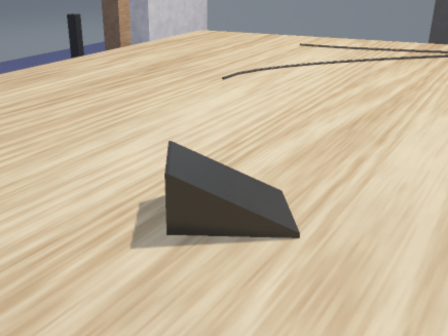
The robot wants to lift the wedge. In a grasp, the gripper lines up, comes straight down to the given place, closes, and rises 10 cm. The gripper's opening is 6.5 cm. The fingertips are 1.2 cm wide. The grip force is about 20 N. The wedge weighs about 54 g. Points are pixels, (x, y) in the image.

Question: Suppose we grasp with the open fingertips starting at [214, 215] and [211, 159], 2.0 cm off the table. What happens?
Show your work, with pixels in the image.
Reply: Way in: clear.
The fingers overlap it by 0.8 cm from their tips.
Width at the pads: 4.3 cm
Once gripped, the pads press on it head-on.
Weight: about 54 g
Center of mass: [211, 194], 0.1 cm horizontally from the middle of where it's gripped
The pads can hold that.
Answer: It's held firmly, and lifts cleanly.
